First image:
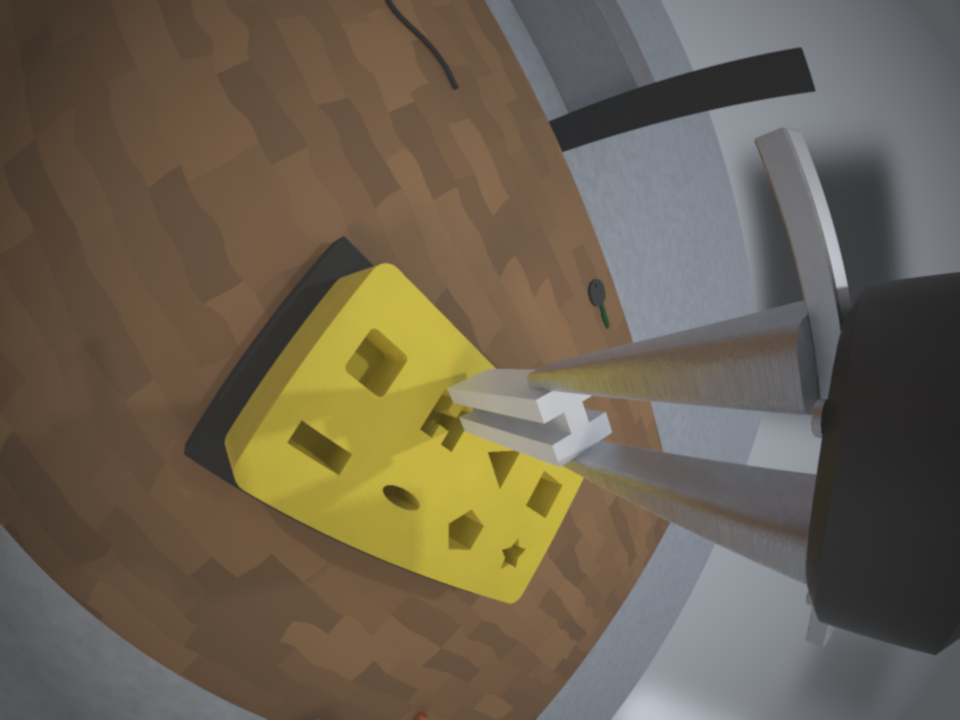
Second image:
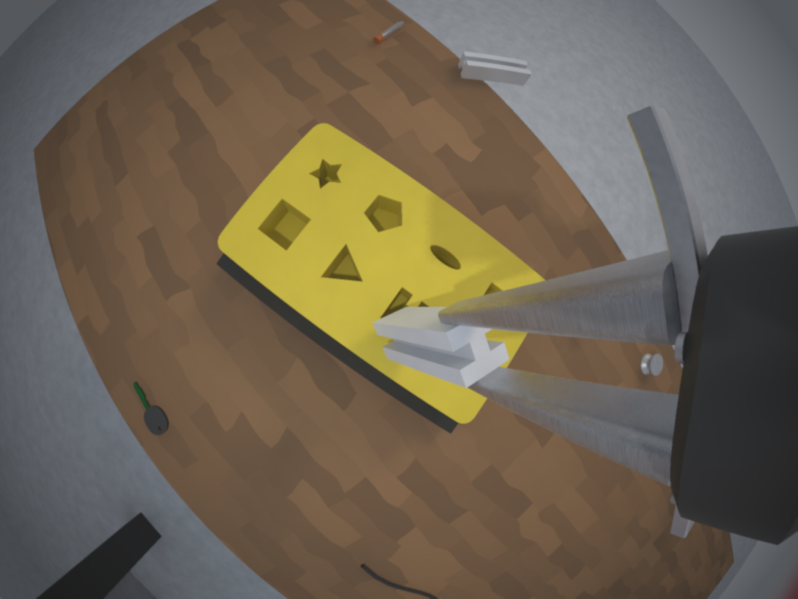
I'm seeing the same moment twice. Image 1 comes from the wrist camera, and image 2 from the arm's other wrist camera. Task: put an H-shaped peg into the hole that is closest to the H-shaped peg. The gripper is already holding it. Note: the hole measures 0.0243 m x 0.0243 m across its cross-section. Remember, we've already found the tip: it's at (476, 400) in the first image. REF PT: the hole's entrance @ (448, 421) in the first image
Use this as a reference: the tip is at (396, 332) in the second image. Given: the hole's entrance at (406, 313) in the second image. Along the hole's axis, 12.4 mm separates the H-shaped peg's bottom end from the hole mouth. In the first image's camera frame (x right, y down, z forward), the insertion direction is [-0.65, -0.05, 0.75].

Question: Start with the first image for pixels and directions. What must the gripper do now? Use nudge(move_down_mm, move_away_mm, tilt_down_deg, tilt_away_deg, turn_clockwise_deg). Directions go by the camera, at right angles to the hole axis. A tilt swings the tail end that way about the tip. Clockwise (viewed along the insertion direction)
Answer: nudge(14.0, -4.4, 0, 17, -31)
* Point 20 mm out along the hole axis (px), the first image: (472, 428)
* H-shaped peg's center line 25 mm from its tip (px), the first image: (498, 404)
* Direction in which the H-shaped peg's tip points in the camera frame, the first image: [-0.42, 0.03, 0.91]
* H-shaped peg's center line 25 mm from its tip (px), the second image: (415, 335)
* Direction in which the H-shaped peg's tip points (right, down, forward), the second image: [-0.42, 0.03, 0.91]
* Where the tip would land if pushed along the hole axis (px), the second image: (394, 332)
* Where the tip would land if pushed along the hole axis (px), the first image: (461, 396)

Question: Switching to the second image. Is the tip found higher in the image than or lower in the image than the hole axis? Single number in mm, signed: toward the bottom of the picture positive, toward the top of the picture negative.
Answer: 12.4

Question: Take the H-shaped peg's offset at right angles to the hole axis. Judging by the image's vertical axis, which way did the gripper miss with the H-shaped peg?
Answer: Down
